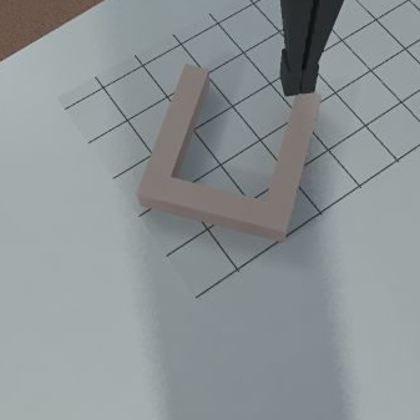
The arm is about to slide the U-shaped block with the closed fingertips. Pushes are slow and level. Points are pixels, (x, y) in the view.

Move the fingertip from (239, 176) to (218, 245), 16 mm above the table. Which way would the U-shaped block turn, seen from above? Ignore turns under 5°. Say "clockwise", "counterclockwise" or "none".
clockwise
